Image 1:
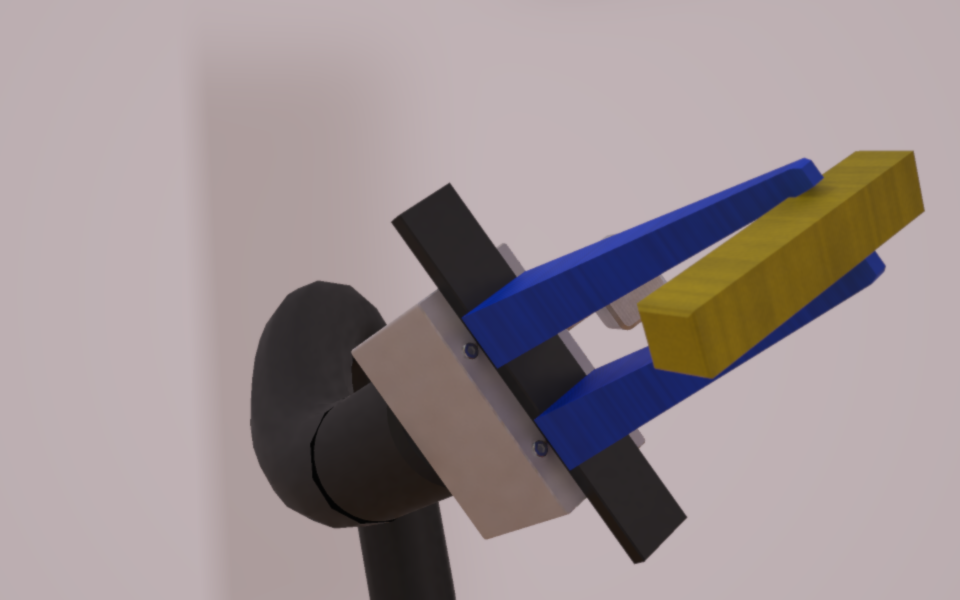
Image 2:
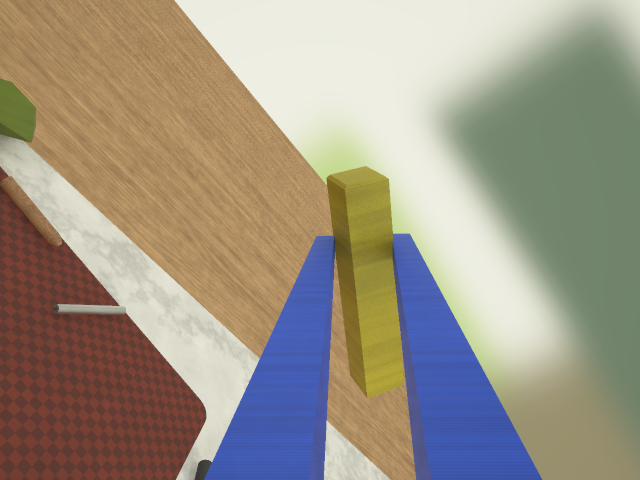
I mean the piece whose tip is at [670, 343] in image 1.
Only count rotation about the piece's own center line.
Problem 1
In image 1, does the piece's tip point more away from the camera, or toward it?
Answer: Toward
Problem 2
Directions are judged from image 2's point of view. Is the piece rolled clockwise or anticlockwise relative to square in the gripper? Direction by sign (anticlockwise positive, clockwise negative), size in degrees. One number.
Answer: 25.1
